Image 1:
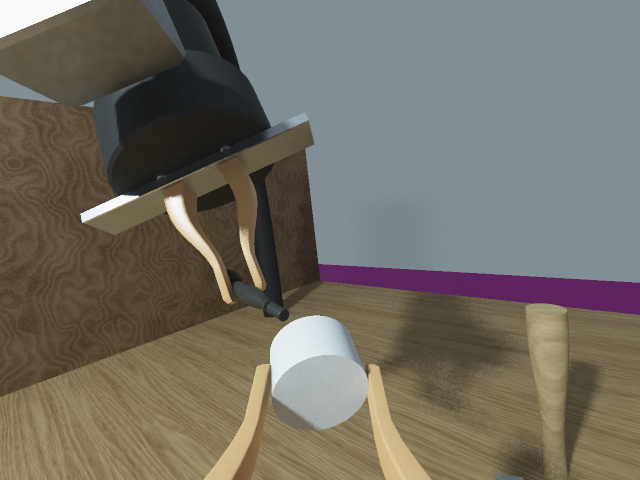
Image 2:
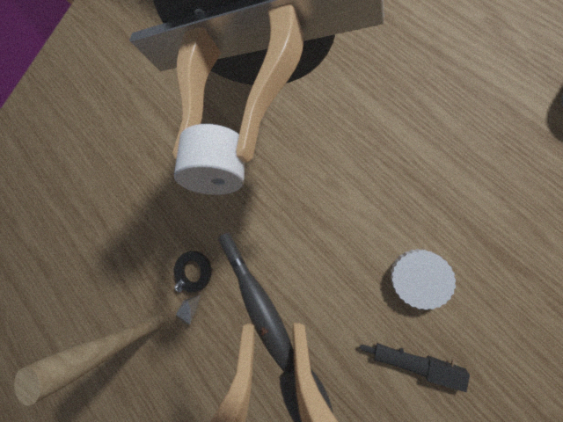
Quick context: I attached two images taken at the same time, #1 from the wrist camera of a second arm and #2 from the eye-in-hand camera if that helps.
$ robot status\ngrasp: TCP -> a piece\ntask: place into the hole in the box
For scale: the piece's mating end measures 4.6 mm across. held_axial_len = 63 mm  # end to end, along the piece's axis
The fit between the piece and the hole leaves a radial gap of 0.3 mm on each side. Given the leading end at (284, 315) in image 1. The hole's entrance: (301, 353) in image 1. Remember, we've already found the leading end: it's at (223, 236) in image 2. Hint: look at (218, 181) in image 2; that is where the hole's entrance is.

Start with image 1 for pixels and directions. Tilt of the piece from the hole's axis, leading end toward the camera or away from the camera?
Toward
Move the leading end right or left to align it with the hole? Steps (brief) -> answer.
Leading end at (284, 315), hole at (301, 353)
Gap along the axis ≈ 21.2 mm
Pushed straight in, it lands at (289, 356)
Its miss has a component of 12.2 px left
Scale that way ≈ 3.29 px/mm
Offset = 12.2 / 3.29 = 3.7 mm
Answer: Right
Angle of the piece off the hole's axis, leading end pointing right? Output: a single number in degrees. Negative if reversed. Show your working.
Leading end at (284, 315)
50 mm back along its center line: (232, 284)
If it were straight, that would be at (277, 257)
The difference has a component of 47.2 px left
At about 2.04 px/mm, that's 47.2 / 2.04 = 23.1 mm
Its back end leans asin(23.1 / 50) = 28° that way, so its leading end points right
Answer: +28
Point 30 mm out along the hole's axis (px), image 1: (291, 300)
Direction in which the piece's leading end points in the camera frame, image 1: [0.59, 0.09, -0.80]
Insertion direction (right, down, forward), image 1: [0.17, 0.35, -0.92]
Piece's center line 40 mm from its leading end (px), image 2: (280, 348)
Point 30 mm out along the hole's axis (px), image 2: (211, 262)
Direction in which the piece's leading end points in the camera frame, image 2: [-0.49, -0.82, 0.30]
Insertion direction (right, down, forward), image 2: [0.00, -0.93, 0.36]
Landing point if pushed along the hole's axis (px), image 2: (227, 180)
